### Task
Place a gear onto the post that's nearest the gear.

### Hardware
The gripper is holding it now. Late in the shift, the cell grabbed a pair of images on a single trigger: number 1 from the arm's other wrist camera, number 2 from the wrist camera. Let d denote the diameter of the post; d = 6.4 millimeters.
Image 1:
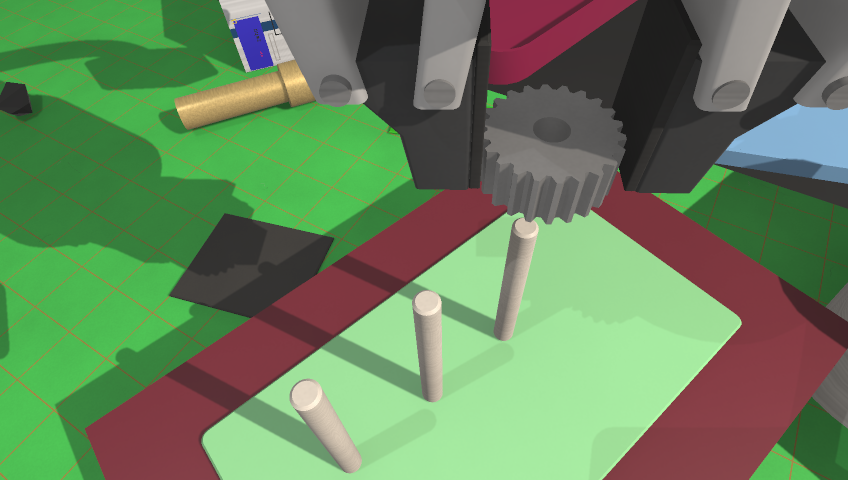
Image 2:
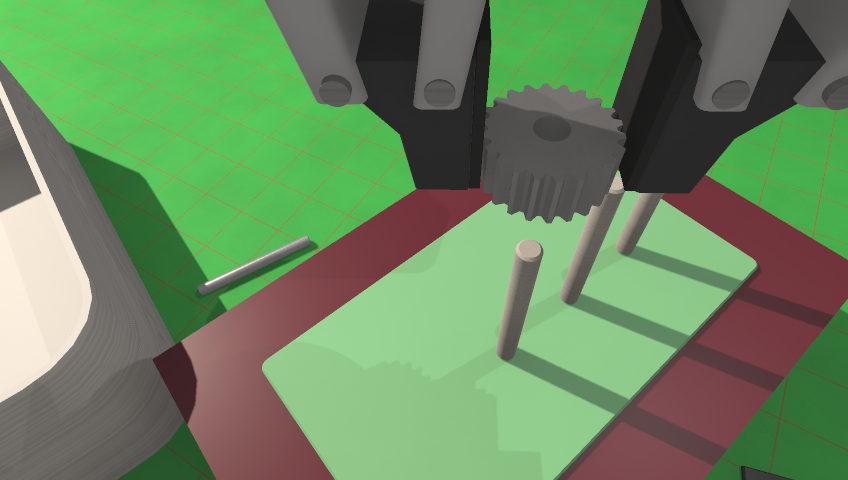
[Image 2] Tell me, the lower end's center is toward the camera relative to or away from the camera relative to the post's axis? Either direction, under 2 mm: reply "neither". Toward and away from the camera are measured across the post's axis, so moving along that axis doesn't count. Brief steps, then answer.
Image 2: lower end at (542, 171), post at (530, 248)
Image 1: lower end at (542, 172), post at (525, 226)
Let g be the gap along the axis, d the offset away from image 2's camera, and s the offset to the right in image 2
s ≈ -1.1 mm
In image 2 it looks 15.7 mm out along the axis: 0.59 g + 0.81 d + 0.01 s = 15.7
In image 1 it looks 11.2 mm out along the axis: 0.62 g - 0.78 d + 0.02 s = 11.2
Solving: g = 22.2 mm, d = 3.2 mm
Final answer: Away

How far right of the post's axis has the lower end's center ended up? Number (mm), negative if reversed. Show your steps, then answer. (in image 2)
Lower end at (542, 171), post at (530, 248)
Gap along the axis ≈ 22.1 mm
Pushed straight on, it lands at (527, 236)
Its miss has a component of 4.7 px left
Scale that way ≈ 4.35 px/mm
Offset = 4.7 / 4.35 = 1.1 mm
Final answer: -1.1

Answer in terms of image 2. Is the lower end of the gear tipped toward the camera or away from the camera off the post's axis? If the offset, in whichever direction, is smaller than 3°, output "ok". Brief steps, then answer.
If it were straight, the gear would be seen about 45° from end-on
It's seen about 45° from end-on
Its upper end leans 45 - 45 = 0°
Final answer: ok

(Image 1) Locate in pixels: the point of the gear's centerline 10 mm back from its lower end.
(550, 134)

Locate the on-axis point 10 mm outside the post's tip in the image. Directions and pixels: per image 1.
(531, 198)

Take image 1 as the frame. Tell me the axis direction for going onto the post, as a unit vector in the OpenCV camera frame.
[0.04, 0.59, 0.81]

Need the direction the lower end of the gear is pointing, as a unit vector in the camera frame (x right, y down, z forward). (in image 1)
[0.04, 0.59, 0.81]

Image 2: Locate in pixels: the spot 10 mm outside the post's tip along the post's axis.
(536, 222)

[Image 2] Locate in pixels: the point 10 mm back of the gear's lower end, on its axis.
(551, 133)

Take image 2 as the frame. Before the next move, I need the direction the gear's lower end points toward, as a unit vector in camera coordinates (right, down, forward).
[0.04, 0.59, 0.81]

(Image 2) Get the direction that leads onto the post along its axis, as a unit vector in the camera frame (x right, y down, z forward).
[0.04, 0.59, 0.81]

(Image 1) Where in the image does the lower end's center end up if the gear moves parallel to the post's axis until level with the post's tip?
(527, 237)

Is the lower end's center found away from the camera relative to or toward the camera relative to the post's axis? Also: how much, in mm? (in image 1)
Toward, 3.3 mm

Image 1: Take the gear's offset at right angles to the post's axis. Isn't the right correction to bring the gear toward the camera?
No
